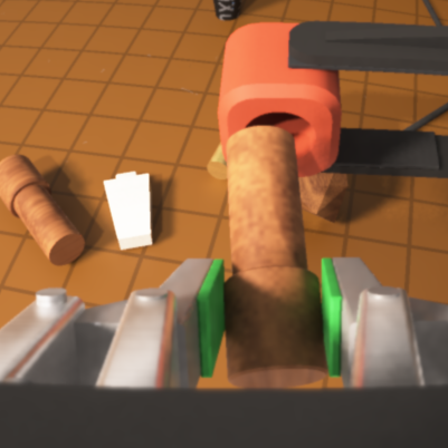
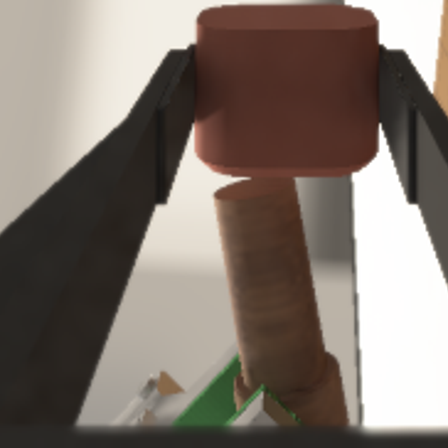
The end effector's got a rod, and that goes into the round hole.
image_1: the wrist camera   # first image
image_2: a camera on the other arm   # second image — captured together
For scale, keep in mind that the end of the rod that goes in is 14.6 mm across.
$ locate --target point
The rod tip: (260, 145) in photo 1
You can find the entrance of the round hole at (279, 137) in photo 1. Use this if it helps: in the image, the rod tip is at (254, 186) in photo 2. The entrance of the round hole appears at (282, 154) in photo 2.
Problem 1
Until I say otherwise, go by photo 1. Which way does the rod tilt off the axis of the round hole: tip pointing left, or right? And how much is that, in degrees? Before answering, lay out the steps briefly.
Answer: Tip at (260, 145)
30 mm back along its center line: (270, 277)
If it were straight, that would be at (255, 265)
The difference has a component of 15.7 px right
At about 5.33 px/mm, that's 15.7 / 5.33 = 2.9 mm
Its rear end leans asin(2.9 / 30) = 6° that way, so its tip points left
Answer: 6 deg left
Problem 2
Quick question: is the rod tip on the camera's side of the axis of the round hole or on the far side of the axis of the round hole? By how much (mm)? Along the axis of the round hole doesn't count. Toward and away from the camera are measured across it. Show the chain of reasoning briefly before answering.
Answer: Photo 1: tip at (260, 145), round hole at (279, 137)
Photo 2: tip at (254, 186), round hole at (282, 154)
Let g be the gap along the axis, d the offset away from photo 1's camera, and s the offset to the right in photo 1
s ≈ -3.9 mm
In photo 1 it looks 1.6 mm out along the axis: 0.73 g + 0.68 d + 0.01 s = 1.6
In photo 2 it looks -4.9 mm across the axis (right is positive): 1.0 d + 0.04 s = -4.9
Solving: g = 6.7 mm, d = -4.7 mm
Answer: 4.7 mm to the camera's side
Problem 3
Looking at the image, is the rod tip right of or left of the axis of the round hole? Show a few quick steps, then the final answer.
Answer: Tip at (260, 145), round hole at (279, 137)
Gap along the axis ≈ 6.8 mm
Pushed straight in, it lands at (261, 122)
Its miss has a component of 17.9 px left
Scale that way ≈ 4.54 px/mm
Offset = 17.9 / 4.54 = 3.9 mm
Answer: left
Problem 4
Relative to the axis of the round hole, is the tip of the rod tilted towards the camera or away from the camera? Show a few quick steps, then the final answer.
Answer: Tip at (260, 145)
30 mm back along its center line: (270, 277)
If it were straight, that would be at (255, 265)
The difference has a component of 14.5 px away from the camera
At about 2.77 px/mm, that's 14.5 / 2.77 = 5.2 mm
Its rear end leans asin(5.2 / 30) = 10° that way, so its tip points towards the camera
Answer: towards
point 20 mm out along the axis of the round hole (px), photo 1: (277, 209)
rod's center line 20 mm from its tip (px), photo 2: (274, 305)
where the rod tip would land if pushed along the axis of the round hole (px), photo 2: (254, 147)
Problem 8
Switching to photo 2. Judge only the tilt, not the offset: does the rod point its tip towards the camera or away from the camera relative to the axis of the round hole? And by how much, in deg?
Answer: 6 deg away
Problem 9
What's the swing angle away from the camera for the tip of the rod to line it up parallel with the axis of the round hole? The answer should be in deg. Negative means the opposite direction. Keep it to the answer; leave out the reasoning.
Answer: -6
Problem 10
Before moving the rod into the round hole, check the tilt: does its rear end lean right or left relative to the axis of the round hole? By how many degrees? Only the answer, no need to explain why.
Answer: 10 deg right
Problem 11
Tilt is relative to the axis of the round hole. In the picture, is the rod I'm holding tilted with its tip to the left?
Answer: Yes
